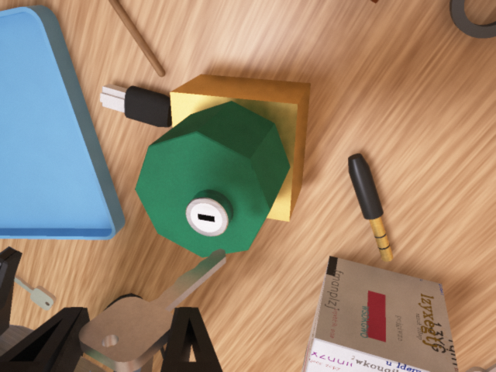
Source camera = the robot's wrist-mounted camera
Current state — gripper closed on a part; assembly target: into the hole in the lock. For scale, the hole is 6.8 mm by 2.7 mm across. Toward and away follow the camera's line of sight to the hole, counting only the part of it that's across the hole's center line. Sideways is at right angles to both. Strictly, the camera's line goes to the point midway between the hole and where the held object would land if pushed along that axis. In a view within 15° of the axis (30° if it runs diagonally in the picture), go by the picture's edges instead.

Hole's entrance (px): (206, 217)
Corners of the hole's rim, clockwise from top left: (197, 213), (214, 216), (214, 222), (197, 219)
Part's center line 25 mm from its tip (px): (174, 292)
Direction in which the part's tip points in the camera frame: [0.51, -0.34, 0.79]
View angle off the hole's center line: 38.4 degrees
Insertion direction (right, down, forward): [0.27, -0.45, 0.85]
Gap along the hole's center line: 15.3 mm
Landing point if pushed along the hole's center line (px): (236, 228)
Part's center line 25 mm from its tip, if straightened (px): (194, 303)

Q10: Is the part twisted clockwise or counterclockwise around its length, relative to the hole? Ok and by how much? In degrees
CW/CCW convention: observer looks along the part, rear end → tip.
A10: 2.0 degrees counterclockwise

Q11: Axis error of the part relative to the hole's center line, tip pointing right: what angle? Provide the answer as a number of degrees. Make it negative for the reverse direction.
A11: 14.8

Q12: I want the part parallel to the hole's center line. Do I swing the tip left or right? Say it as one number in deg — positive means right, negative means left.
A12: -14.8
